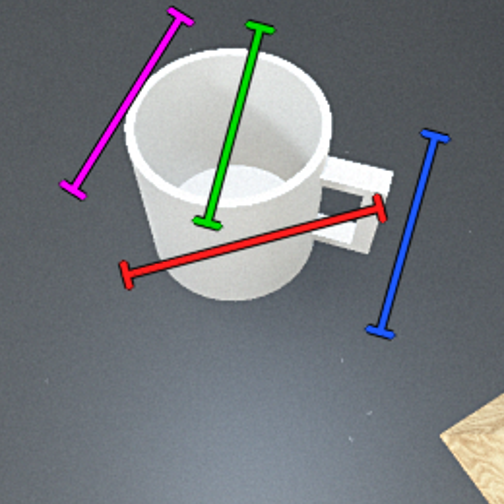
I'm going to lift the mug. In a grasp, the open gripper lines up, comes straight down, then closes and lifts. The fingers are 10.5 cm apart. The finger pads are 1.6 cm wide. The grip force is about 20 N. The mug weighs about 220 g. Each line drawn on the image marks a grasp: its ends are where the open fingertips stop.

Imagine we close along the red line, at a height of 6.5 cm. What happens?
A finger hits the mug on the way in.
